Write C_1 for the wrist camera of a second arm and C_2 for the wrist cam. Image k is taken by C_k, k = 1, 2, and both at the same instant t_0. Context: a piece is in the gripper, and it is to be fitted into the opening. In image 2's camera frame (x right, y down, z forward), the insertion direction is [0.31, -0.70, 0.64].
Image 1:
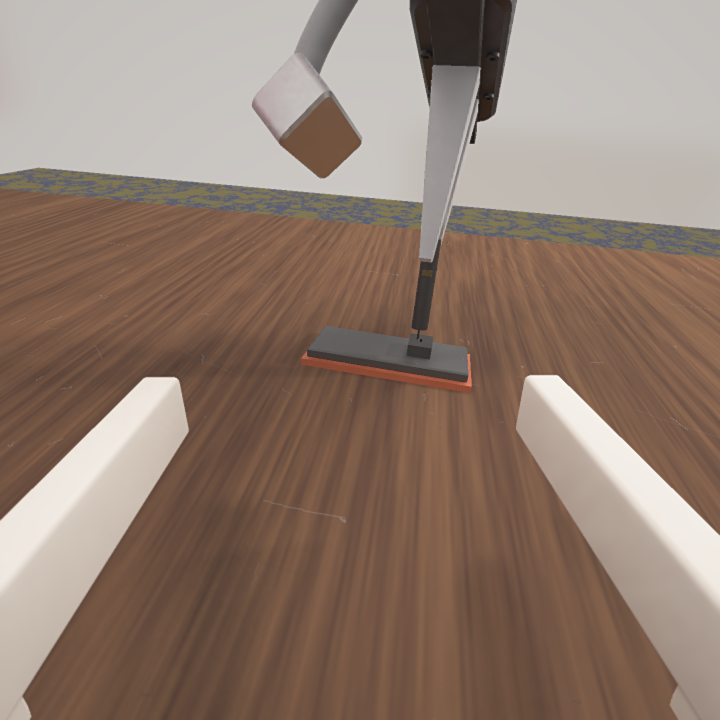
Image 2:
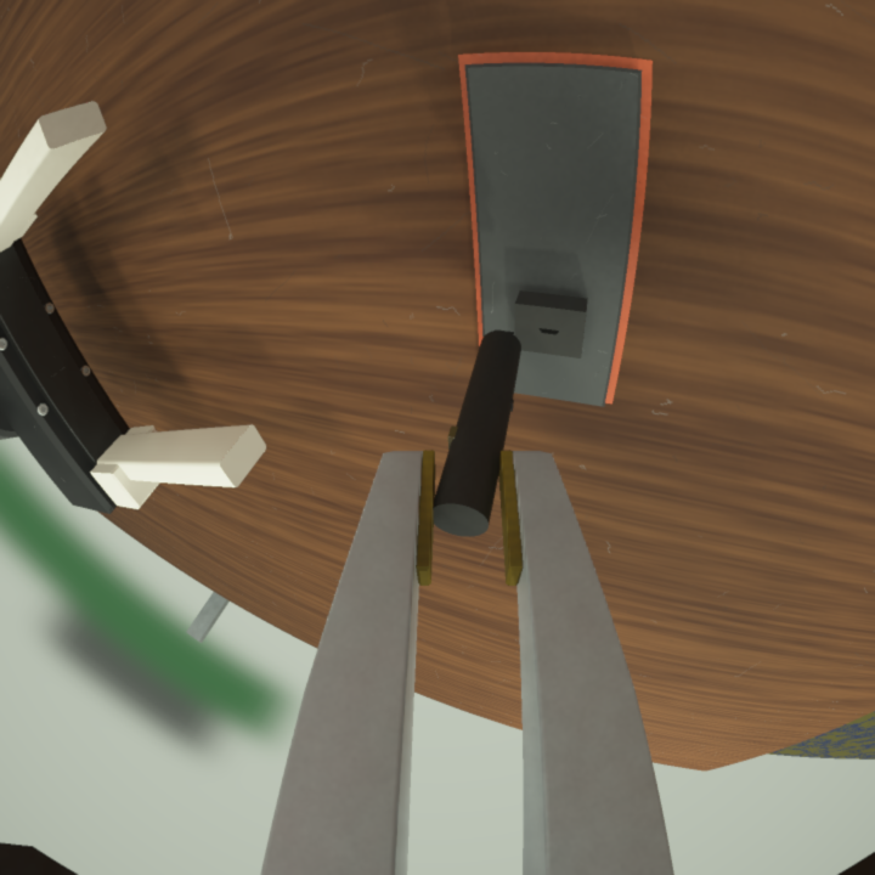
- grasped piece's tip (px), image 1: (417, 338)
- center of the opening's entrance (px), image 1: (420, 340)
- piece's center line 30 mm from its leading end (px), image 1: (426, 278)
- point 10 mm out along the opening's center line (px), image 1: (423, 322)
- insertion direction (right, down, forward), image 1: [-0.07, 0.89, 0.46]
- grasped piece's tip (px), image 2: (504, 332)
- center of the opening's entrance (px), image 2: (549, 331)
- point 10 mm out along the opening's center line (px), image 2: (542, 357)
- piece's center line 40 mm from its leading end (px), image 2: (469, 476)
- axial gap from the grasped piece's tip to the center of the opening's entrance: 5 mm
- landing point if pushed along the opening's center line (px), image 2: (508, 320)
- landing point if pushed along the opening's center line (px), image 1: (416, 347)
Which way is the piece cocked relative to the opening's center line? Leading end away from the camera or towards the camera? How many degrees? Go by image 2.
away, 1°
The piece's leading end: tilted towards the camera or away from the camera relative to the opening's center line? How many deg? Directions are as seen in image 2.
away, 1°
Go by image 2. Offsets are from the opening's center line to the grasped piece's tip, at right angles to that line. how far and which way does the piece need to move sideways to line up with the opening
9 mm right
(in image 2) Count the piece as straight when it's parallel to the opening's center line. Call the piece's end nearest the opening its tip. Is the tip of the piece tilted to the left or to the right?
The tip is tilted to the left.
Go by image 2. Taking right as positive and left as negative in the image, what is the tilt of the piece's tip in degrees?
-5°
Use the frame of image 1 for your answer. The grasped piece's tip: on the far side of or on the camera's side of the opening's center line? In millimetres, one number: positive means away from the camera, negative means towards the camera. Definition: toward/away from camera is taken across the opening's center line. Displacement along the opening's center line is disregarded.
-9
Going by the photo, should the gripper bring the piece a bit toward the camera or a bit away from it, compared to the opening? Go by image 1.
A bit away from the camera, 9 mm.
